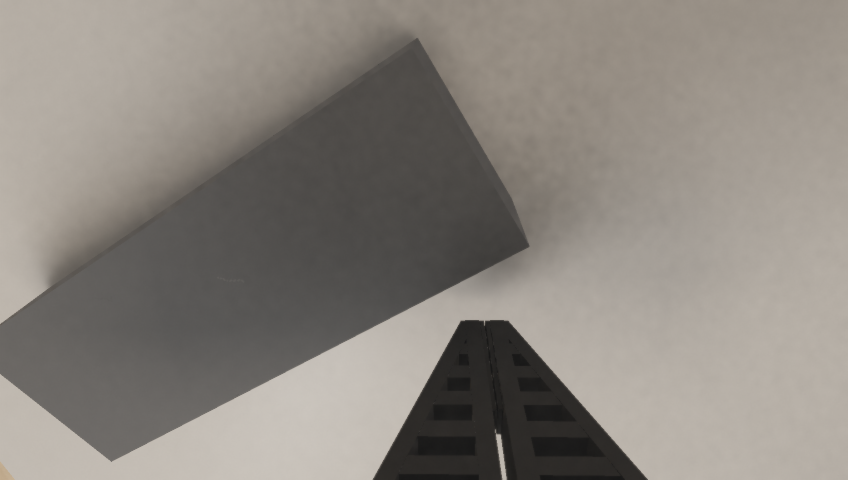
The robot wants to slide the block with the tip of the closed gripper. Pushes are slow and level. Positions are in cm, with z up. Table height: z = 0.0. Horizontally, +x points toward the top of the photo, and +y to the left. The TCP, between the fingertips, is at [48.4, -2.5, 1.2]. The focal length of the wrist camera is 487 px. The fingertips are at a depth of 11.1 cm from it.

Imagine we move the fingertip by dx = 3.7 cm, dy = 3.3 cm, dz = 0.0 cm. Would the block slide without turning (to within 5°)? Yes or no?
No
